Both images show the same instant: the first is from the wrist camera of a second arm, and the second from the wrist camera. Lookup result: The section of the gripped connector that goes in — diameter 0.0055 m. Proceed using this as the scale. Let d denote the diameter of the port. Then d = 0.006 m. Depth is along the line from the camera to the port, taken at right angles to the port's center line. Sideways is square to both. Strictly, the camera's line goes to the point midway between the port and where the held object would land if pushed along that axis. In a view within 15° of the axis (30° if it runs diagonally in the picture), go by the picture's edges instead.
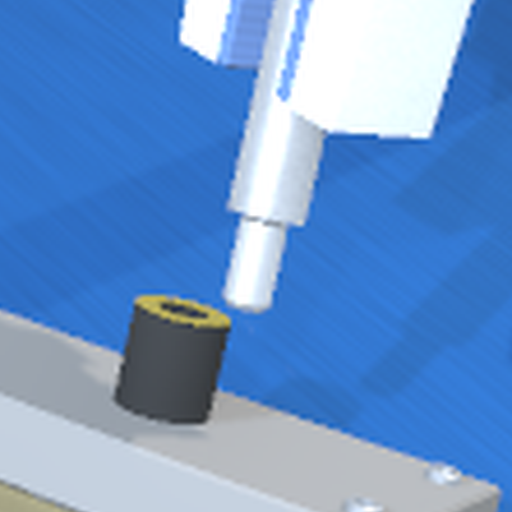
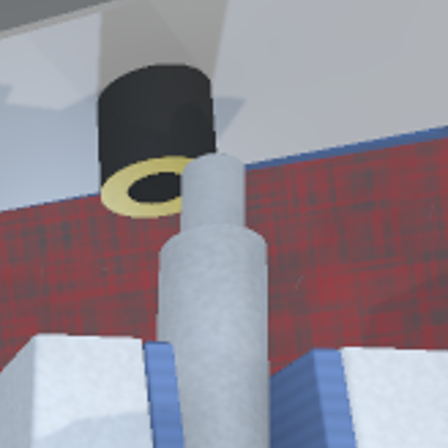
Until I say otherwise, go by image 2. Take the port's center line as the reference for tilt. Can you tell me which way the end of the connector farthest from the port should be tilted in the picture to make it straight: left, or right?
Right

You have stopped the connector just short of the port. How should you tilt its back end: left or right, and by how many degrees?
Right, 4°

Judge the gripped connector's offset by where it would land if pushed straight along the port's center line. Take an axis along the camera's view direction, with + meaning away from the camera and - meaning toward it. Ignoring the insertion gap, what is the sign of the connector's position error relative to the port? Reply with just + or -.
-

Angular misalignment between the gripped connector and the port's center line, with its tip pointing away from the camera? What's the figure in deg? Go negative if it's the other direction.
+6
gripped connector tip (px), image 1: [244, 309]
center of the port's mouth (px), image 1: [183, 310]
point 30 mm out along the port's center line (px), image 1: [241, 59]
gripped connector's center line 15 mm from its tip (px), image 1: [273, 183]
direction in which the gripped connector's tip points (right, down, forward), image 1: [-0.22, 0.97, -0.13]
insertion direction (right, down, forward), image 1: [-0.23, 0.97, -0.01]
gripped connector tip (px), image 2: [212, 165]
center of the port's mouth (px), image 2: [158, 188]
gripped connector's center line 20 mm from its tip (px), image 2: [211, 329]
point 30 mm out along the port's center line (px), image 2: [173, 444]
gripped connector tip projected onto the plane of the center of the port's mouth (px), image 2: [211, 153]
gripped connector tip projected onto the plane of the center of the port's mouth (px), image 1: [242, 320]

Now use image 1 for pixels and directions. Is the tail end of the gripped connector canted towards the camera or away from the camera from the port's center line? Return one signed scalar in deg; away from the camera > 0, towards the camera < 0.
+7
